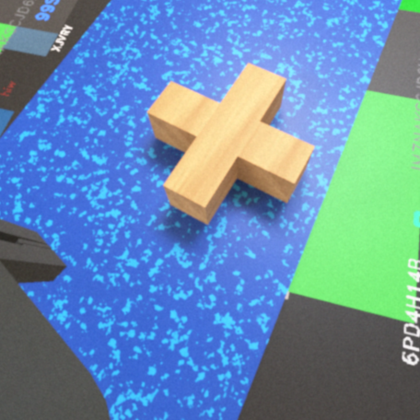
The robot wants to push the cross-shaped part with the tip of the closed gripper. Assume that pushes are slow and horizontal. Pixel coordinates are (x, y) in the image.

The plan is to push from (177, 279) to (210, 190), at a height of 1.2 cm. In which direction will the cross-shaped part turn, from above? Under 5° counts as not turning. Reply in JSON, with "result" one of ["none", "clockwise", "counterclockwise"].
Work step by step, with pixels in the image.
In the image, it goes mostly up.
The center of mass is at (228, 141).
The push's line passes through the center of mass.
Pushing up, through the center of mass, slides it with almost no turn.
Answer: {"result": "none"}
